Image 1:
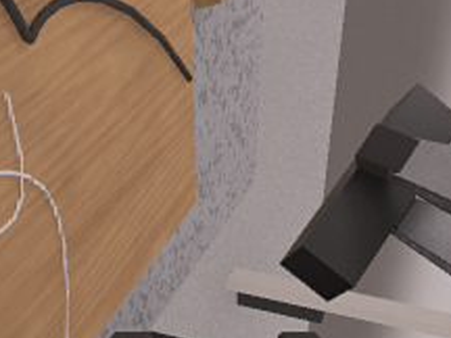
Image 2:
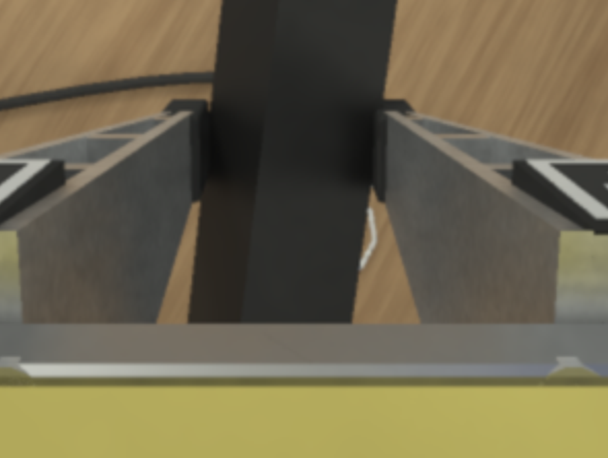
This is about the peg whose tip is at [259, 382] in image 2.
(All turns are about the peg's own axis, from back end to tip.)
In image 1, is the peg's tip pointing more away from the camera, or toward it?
Toward

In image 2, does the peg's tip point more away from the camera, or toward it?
Away

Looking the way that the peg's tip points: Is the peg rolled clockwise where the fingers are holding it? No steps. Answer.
No
